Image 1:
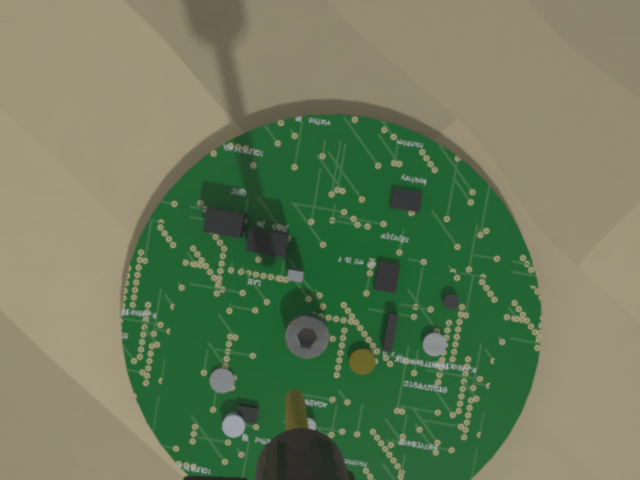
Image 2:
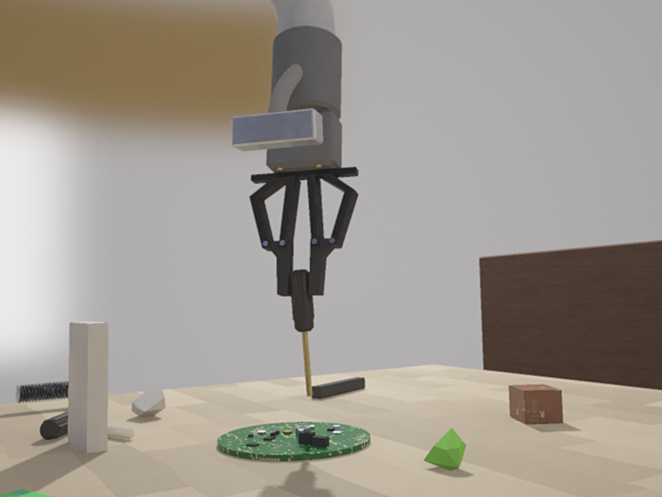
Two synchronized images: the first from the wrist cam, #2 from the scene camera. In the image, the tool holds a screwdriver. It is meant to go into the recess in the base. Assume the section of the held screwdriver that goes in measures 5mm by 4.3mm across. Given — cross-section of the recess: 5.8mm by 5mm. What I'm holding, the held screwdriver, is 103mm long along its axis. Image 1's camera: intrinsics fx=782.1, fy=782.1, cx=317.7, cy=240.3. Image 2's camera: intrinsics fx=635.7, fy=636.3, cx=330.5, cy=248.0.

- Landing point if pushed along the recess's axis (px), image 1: [297, 377]
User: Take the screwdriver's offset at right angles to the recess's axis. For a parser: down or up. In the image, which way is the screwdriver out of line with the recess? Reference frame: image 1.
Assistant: down
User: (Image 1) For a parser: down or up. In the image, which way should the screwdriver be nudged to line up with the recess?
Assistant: up
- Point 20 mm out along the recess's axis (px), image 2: [302, 401]
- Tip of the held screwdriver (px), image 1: [294, 397]
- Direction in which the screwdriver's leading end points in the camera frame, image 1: [-0.05, -0.04, 1.00]
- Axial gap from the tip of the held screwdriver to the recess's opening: 22.6 mm
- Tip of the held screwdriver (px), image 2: [309, 396]
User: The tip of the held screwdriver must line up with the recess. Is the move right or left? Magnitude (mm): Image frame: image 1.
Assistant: 2.6 mm right
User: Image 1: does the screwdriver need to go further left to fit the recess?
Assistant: no
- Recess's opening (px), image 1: [307, 337]
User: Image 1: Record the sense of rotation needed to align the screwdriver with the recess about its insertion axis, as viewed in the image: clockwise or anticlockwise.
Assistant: clockwise
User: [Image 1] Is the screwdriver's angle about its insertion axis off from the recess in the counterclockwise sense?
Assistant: Yes.
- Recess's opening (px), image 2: [303, 427]
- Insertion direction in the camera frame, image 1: [0.01, -0.05, 1.00]
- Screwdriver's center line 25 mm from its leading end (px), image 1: [296, 425]
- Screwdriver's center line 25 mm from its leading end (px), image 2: [307, 365]
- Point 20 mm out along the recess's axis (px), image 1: [305, 351]
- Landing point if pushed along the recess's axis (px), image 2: [310, 424]
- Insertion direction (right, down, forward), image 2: [0.02, 1.00, -0.08]
